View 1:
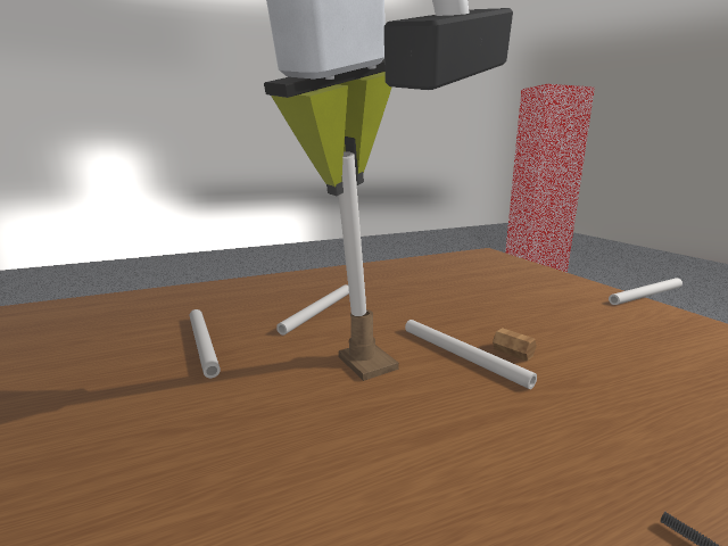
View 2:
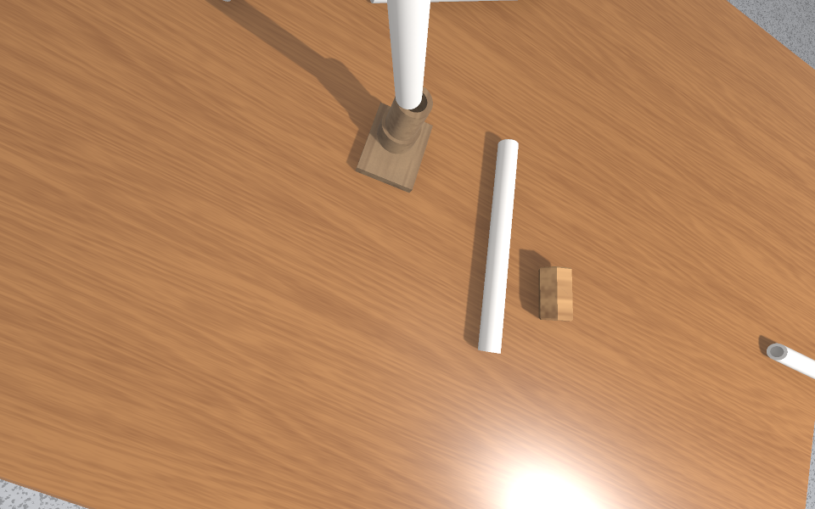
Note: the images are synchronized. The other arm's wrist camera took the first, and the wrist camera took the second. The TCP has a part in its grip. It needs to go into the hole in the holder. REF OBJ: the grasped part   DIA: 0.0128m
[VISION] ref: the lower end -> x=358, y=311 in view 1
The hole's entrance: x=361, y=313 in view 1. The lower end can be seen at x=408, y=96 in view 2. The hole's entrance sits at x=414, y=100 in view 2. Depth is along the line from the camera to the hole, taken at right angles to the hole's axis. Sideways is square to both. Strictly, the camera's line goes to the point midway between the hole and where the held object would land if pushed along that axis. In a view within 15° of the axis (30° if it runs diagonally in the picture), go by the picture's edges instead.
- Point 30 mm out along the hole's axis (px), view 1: x=361, y=279
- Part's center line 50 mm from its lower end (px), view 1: x=354, y=261
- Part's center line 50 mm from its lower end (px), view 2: x=408, y=37
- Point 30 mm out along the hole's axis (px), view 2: x=435, y=60
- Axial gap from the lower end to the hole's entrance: 3.3 mm
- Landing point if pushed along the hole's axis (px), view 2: x=406, y=99
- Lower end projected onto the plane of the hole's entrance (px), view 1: x=358, y=314

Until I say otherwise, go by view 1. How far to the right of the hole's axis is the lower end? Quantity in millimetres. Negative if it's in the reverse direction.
-2.4

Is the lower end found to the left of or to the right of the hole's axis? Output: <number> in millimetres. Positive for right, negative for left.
-2.4

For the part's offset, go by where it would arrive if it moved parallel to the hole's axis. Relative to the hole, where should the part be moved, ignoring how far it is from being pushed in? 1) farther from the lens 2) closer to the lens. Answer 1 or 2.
1

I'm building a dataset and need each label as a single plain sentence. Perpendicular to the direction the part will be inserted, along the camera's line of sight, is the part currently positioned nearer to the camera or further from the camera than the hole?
It is positioned nearer to the camera.

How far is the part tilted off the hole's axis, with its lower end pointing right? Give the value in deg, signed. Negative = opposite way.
+3.3

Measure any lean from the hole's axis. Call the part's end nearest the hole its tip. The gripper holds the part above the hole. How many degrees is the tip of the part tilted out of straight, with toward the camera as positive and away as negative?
-18.4°

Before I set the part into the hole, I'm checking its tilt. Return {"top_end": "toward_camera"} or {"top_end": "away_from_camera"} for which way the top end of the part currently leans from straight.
{"top_end": "toward_camera"}
